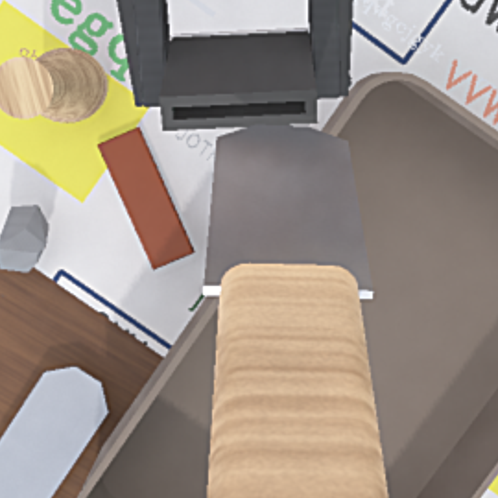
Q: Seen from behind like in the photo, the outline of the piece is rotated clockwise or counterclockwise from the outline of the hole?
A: clockwise
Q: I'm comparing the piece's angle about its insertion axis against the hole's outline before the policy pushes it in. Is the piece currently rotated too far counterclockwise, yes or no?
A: No.
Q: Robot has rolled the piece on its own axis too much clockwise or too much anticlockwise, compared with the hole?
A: clockwise
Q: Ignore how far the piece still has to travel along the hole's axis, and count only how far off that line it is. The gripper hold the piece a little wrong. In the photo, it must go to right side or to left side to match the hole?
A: Left side
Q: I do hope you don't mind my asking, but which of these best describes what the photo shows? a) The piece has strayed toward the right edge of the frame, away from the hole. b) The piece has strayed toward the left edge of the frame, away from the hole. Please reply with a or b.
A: a
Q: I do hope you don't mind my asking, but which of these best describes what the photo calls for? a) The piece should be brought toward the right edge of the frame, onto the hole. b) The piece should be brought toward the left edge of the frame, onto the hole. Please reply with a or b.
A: b
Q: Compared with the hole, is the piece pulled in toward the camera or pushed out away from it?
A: Pushed out
